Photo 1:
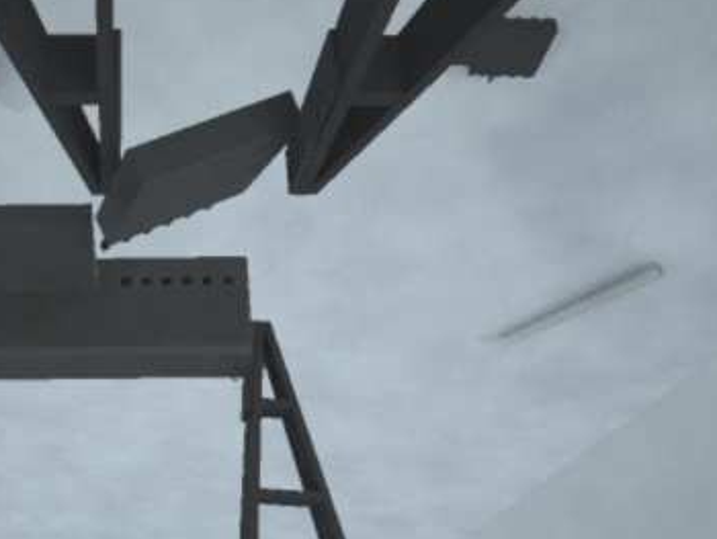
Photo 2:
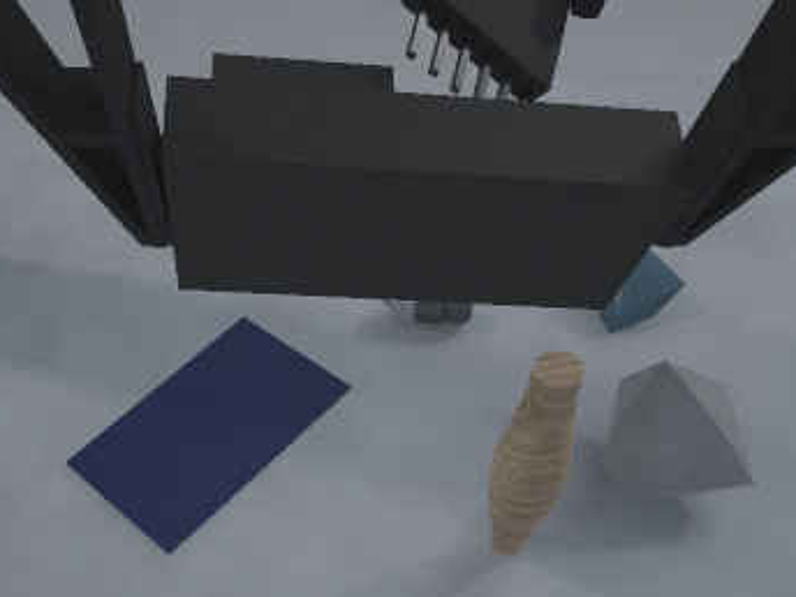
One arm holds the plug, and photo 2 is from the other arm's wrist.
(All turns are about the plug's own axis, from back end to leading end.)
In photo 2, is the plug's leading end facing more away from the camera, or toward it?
toward

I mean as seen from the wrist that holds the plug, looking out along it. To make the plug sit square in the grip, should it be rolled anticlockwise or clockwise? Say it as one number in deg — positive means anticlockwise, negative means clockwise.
-26
